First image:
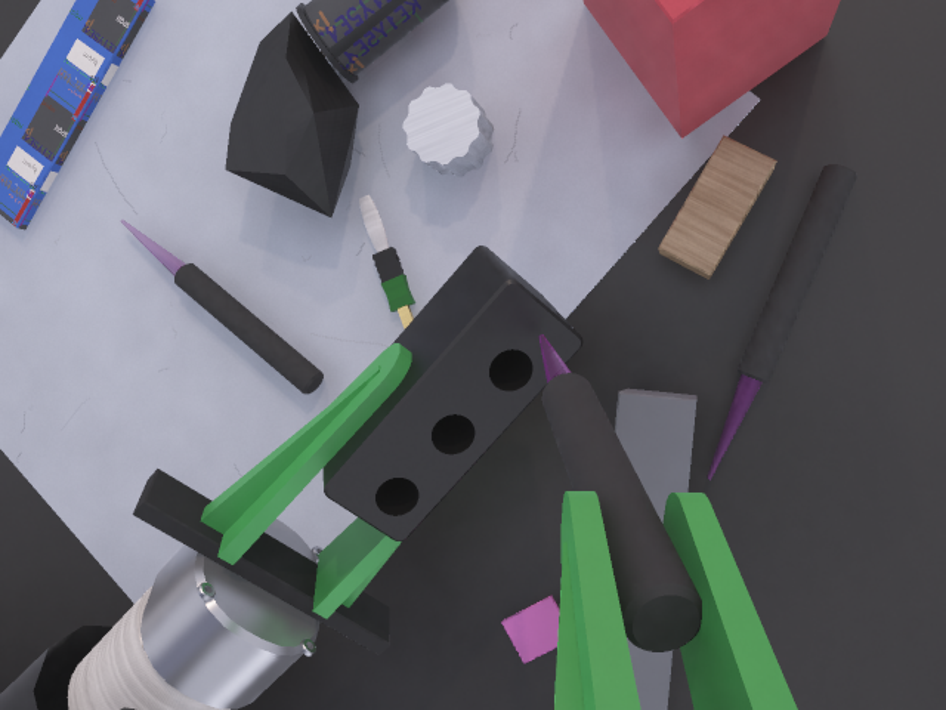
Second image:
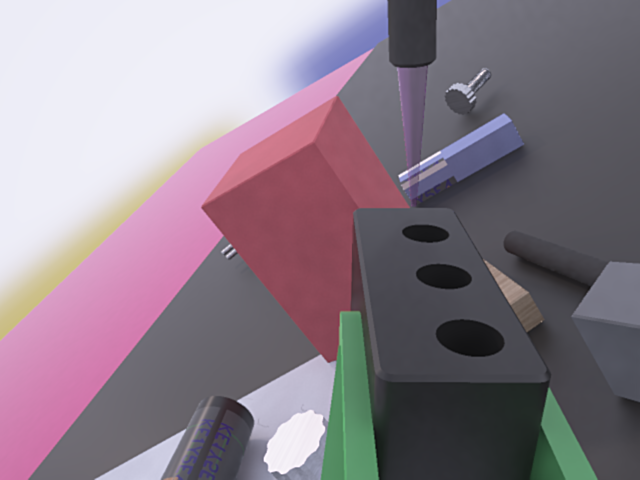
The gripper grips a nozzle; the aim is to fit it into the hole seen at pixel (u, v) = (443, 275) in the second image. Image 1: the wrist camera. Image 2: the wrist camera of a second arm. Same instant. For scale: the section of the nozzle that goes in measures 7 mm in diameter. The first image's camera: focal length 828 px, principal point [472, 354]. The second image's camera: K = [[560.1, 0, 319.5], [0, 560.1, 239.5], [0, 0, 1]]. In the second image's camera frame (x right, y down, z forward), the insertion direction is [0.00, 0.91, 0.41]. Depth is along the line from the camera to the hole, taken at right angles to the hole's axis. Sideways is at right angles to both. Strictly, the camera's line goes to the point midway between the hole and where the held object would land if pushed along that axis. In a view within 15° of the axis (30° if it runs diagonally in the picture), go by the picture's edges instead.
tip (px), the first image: [541, 336]
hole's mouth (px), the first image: [453, 434]
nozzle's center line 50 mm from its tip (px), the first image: [579, 424]
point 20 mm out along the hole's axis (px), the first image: [467, 472]
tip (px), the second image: [413, 205]
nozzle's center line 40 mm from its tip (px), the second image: [412, 45]
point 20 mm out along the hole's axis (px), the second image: [453, 183]
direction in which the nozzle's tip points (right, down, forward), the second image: [0.09, 0.87, 0.48]
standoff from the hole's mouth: 2.7 mm
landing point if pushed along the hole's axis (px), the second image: [413, 215]
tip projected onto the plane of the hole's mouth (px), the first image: [538, 333]
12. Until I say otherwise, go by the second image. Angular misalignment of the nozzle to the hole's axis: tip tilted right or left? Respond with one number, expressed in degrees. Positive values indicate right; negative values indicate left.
4
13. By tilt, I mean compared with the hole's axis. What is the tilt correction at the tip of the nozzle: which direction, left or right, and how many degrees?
Left, 4°
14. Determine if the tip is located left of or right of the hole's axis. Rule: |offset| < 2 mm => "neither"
left
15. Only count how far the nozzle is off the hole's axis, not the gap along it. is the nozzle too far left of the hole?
yes
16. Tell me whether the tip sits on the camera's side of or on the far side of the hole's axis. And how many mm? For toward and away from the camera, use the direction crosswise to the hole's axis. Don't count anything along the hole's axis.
far side, 33.0 mm
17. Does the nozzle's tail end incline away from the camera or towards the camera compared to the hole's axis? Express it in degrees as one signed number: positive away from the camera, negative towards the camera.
-6
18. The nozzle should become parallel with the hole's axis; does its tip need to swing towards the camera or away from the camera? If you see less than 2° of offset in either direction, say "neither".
towards
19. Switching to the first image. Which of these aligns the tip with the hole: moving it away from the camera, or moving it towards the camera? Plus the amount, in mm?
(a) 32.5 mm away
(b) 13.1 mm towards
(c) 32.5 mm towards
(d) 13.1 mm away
d
